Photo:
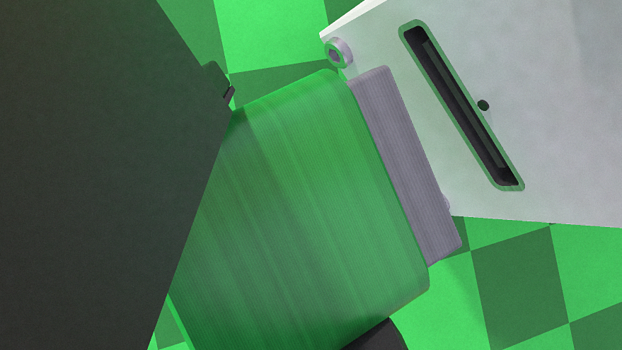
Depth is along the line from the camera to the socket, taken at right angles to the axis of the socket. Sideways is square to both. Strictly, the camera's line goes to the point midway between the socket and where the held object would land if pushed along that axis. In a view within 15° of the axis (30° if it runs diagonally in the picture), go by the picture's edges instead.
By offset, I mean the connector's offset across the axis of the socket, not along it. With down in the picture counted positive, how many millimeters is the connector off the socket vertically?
1.3 mm
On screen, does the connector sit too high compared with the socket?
No
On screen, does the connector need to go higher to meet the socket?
Yes
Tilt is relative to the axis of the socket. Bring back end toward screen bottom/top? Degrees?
Toward screen bottom, 10.0°
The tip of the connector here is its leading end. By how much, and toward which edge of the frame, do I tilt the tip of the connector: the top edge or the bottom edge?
10.0° toward the top edge
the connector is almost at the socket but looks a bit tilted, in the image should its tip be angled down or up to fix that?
its tip should be angled up.
